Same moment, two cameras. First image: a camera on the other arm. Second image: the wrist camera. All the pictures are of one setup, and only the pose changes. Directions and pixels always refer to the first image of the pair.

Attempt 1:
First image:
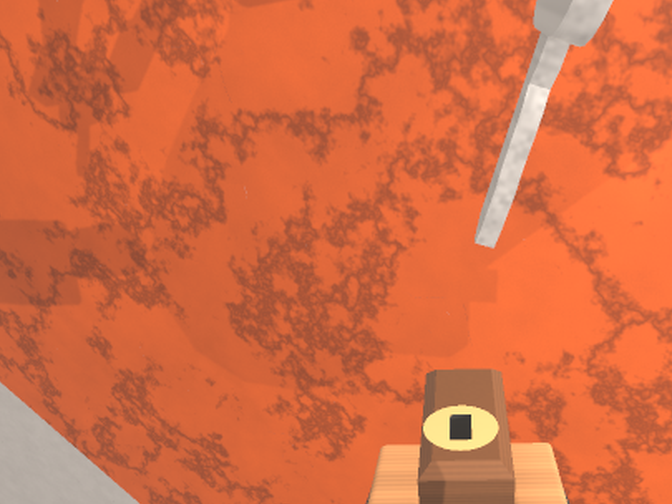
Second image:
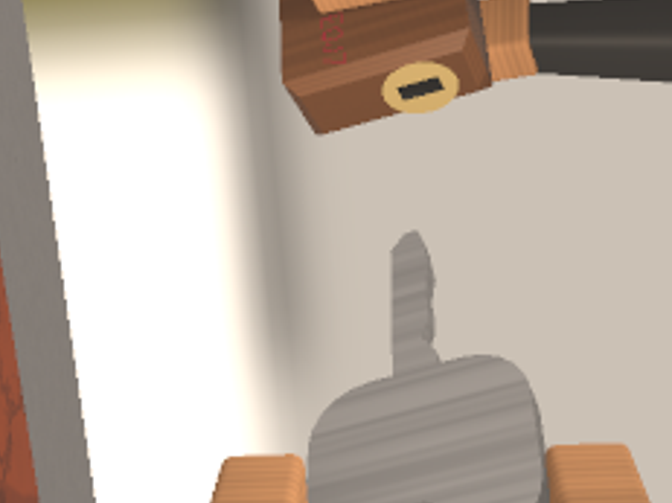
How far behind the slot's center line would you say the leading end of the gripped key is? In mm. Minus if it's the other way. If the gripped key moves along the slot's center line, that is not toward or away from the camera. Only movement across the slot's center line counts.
2.6
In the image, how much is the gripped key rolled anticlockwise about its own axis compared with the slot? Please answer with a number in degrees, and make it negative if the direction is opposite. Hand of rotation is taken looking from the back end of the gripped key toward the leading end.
2
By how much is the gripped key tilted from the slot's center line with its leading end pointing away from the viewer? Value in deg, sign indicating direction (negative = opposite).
2
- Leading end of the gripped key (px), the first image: (484, 243)
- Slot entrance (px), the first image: (460, 427)
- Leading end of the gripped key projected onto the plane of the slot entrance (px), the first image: (484, 417)
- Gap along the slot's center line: 30.1 mm

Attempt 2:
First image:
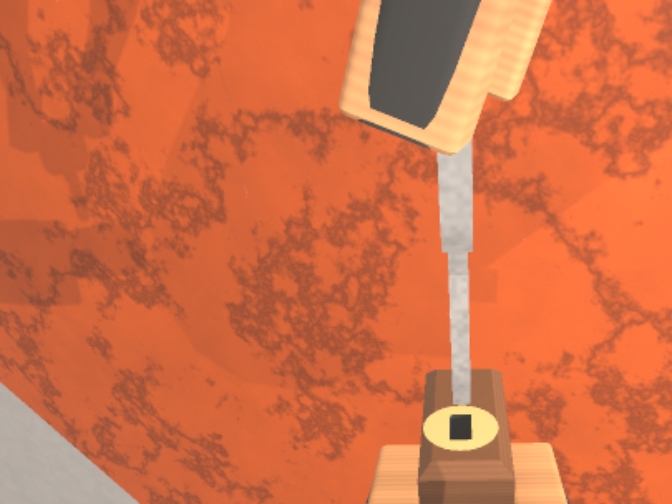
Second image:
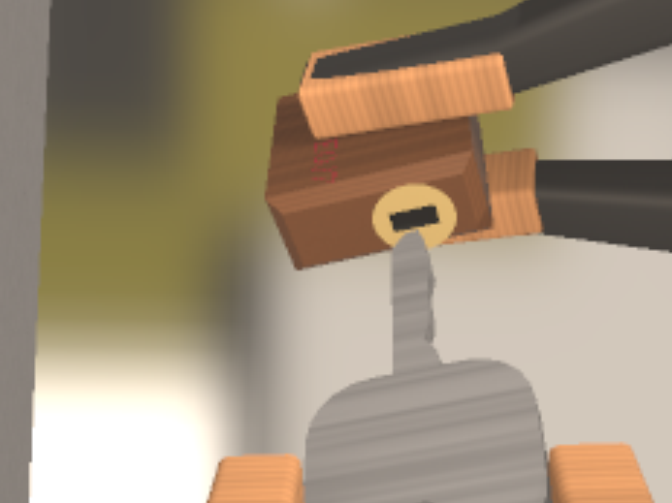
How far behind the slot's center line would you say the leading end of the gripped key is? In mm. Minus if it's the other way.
0.1
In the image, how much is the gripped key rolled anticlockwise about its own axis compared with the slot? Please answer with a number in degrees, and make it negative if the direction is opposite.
0
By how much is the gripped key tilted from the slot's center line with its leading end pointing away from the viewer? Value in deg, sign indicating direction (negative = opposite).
0
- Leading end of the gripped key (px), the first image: (461, 400)
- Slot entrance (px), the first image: (460, 427)
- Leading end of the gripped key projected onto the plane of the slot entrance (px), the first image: (462, 426)
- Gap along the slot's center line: 5.0 mm

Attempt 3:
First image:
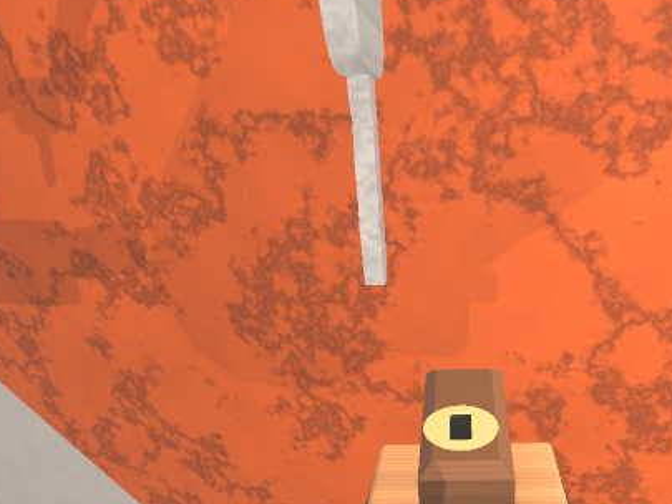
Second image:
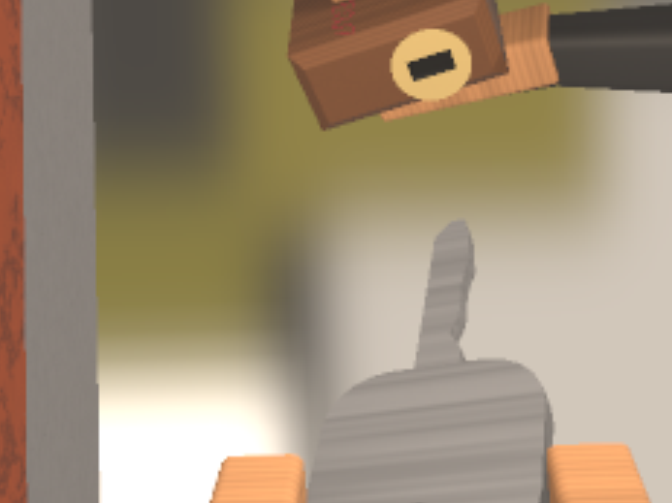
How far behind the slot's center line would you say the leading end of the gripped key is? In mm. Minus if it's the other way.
1.4
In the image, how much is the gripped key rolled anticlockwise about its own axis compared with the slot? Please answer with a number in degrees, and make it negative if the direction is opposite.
0
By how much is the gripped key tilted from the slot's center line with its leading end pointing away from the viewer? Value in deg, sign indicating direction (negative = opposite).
-9
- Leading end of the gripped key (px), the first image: (376, 283)
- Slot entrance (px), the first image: (460, 427)
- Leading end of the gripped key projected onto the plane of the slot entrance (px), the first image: (389, 426)
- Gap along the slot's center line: 25.2 mm

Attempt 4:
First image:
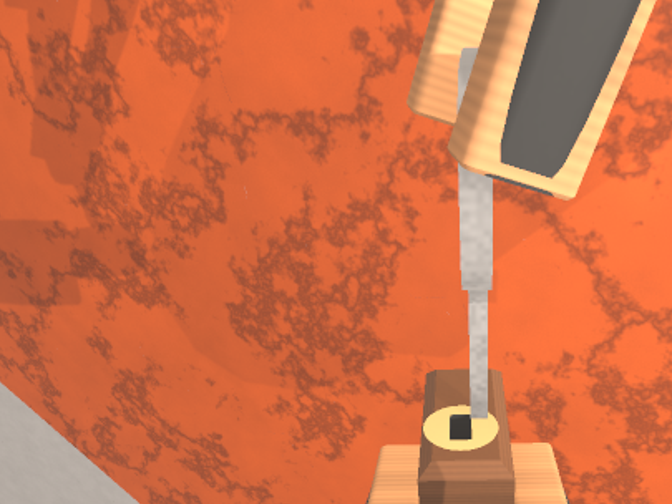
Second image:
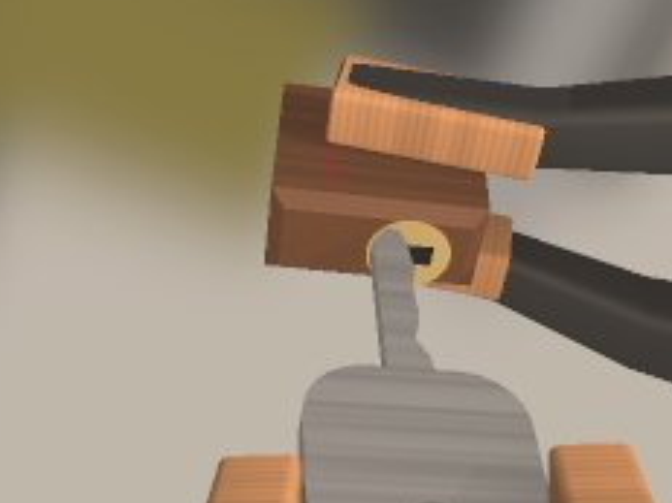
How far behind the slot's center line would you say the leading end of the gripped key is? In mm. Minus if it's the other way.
3.0
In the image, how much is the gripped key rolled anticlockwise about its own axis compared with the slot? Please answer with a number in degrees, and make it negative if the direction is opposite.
-2
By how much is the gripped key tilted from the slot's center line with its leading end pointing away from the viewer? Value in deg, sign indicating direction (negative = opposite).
4
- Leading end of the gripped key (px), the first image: (479, 415)
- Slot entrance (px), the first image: (460, 427)
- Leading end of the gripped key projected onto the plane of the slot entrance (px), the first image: (479, 416)
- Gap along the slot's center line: 0.2 mm

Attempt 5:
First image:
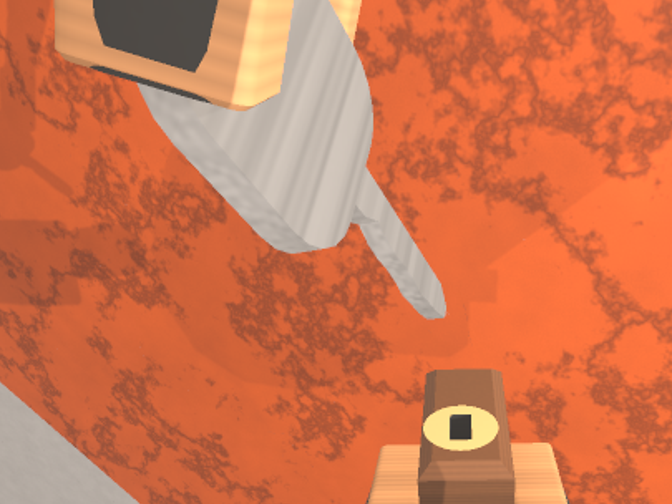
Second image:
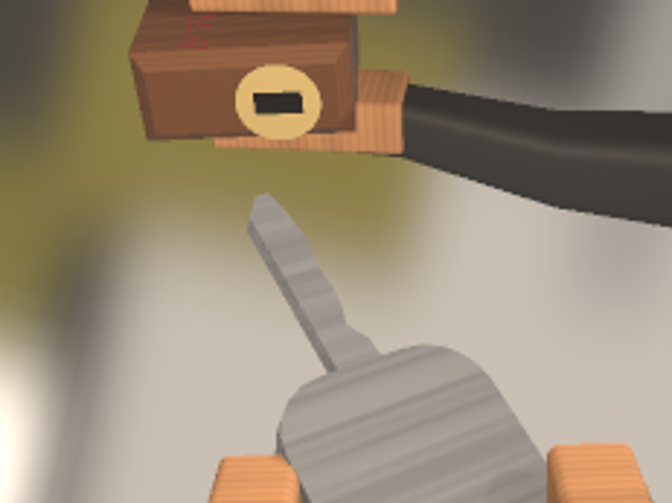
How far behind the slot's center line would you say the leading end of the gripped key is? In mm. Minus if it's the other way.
1.2
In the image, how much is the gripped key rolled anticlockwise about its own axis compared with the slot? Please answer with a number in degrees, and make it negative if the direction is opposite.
-13
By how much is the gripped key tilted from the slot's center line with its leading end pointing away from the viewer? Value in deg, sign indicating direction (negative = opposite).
29
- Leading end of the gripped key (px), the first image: (437, 313)
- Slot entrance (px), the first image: (460, 427)
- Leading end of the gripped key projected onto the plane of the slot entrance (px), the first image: (441, 423)
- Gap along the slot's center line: 20.0 mm
